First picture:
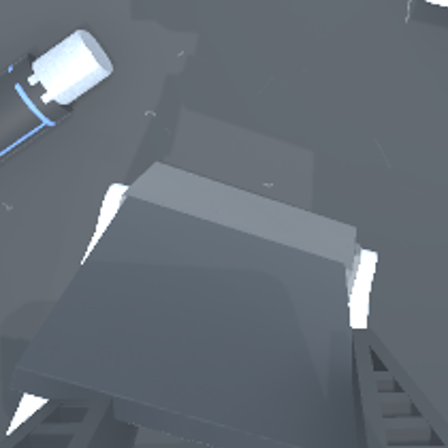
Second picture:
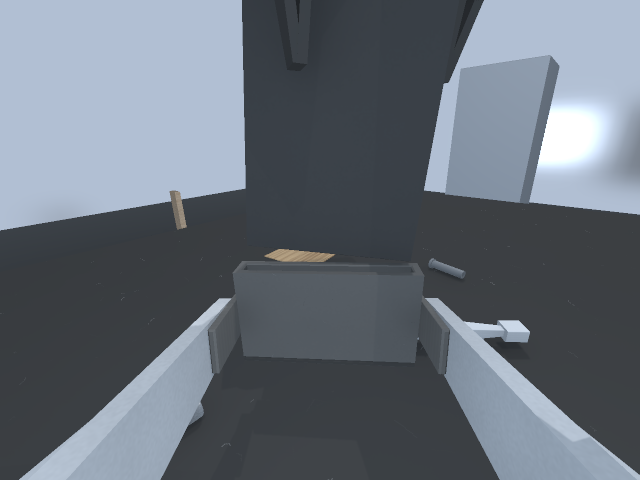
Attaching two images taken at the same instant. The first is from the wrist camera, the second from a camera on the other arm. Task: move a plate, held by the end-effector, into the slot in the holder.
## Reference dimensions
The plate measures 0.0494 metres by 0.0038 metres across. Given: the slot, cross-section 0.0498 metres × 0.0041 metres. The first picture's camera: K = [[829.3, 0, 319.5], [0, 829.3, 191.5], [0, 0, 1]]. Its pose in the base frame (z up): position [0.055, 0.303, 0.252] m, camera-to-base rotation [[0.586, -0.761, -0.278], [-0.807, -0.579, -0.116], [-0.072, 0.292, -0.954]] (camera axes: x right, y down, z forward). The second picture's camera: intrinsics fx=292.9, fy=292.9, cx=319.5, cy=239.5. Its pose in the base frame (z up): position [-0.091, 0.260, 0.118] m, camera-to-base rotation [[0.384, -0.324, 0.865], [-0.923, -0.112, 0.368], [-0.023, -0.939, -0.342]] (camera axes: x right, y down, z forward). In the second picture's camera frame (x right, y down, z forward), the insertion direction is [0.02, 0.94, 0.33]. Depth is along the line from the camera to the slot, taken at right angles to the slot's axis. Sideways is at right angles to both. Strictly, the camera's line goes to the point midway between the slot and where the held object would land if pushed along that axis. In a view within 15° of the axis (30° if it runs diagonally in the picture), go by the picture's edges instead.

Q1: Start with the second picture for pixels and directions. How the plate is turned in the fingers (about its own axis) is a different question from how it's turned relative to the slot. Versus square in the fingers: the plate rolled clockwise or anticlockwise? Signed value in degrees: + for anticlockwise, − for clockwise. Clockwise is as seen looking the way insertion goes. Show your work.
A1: Across its leading end, its midline runs from (248, 243) to (409, 259)
Square in the fingers, that would run from (244, 254) to (400, 248)
So it's rolled about 20° clockwise
Answer: -20
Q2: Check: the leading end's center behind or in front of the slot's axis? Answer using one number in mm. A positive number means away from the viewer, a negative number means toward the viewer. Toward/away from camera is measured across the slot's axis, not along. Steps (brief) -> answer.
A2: The second picture: leading end at (327, 251), slot at (326, 267)
The first picture: leading end at (235, 237), slot at (232, 250)
Let g be the gap along the axis, d the offset away from the second picture's camera, and s the offset to the right in the second picture
s ≈ 0.3 mm
In the second picture it looks 5.0 mm out along the axis: 0.91 g + 0.42 d = 5.0
In the first picture it looks -2.8 mm out along the axis: 0.39 g - 0.9 d - 0.18 s = -2.8
Solving: g = 3.4 mm, d = 4.5 mm
Answer: 4.5
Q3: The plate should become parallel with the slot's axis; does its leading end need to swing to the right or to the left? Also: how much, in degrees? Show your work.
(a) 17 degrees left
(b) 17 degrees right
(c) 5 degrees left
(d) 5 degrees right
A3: Leading end at (327, 251)
50 mm back along its center line: (342, 65)
If it were straight, that would be at (324, 65)
The difference has a component of 17.6 px to the right
At about 4.02 px/mm, that's 17.6 / 4.02 = 4.4 mm
Its rear end leans asin(4.4 / 50) = 5° that way, so its leading end points to the left
Answer: d
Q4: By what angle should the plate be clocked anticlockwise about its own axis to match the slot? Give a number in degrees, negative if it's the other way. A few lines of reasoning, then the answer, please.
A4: Across its leading end, its midline runs from (248, 243) to (409, 259)
Matched to the slot, that would run from (248, 244) to (409, 258)
So it's rolled about 1° clockwise
Answer: 1
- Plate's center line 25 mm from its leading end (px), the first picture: (224, 284)
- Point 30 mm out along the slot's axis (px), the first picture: (205, 305)
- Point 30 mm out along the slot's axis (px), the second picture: (325, 163)
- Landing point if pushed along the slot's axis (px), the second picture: (327, 261)
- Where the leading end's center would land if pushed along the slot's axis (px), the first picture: (237, 232)
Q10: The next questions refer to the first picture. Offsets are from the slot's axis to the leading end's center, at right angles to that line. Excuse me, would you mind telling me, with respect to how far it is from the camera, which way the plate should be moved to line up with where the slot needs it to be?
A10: Farther from the camera
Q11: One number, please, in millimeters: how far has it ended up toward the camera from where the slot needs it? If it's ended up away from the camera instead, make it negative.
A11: +4.5 mm
